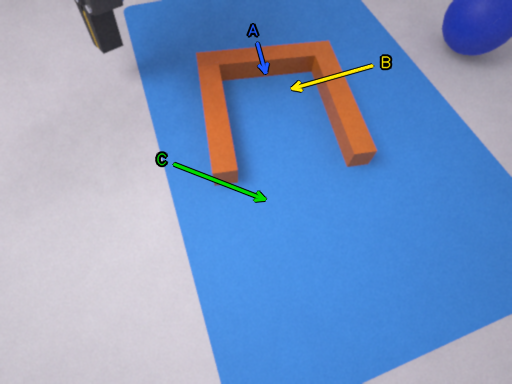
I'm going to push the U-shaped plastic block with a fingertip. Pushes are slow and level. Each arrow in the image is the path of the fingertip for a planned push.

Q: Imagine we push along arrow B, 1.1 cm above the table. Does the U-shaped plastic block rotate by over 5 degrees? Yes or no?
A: No
